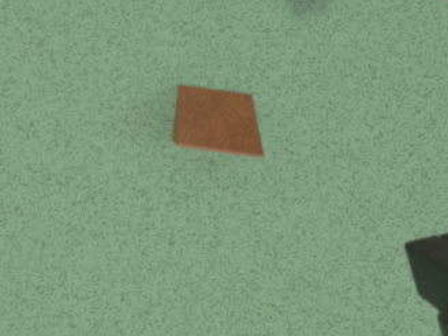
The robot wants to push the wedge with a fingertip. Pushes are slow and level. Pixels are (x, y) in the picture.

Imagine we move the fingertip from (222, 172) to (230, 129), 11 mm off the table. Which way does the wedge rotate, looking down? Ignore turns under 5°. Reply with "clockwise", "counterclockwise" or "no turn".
counterclockwise
